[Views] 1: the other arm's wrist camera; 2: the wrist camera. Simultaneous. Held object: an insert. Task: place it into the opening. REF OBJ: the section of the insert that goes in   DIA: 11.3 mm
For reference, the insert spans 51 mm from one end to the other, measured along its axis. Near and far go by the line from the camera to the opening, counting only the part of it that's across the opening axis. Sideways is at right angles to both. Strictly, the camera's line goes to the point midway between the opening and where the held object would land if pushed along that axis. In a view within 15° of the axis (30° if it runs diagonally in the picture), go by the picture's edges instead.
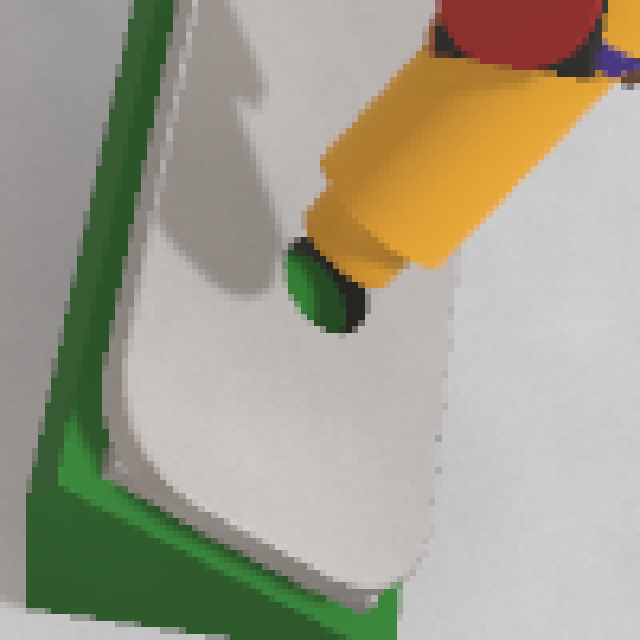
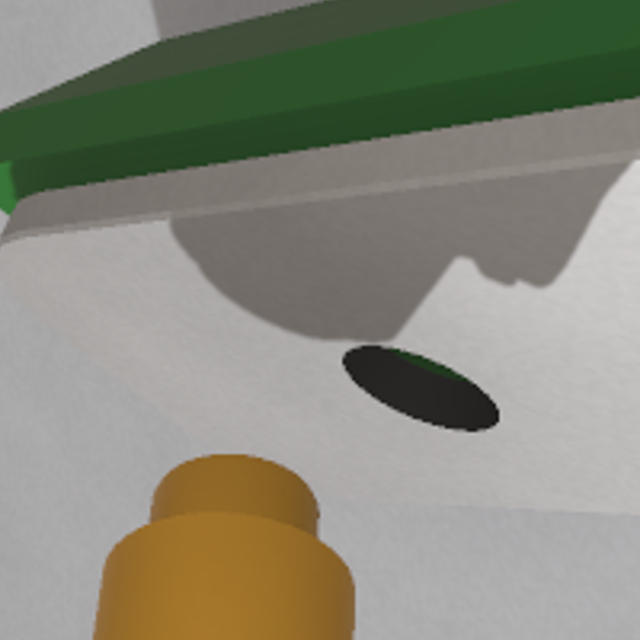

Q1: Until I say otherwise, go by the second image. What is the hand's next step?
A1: Tilt the insert's rear end 15.8° left and 17.9° farther from the camera, pivoting on its leading end. Shift the insert 9.0 mm right. Then guide it straight in.
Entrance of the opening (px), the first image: [325, 284]
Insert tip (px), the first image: [343, 251]
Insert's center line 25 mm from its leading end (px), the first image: [506, 75]
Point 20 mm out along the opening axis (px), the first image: [449, 202]
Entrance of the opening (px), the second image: [420, 389]
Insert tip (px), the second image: [236, 501]
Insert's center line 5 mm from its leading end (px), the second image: [230, 569]
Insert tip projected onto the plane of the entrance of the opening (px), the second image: [301, 341]
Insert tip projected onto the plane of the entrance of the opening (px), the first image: [270, 300]
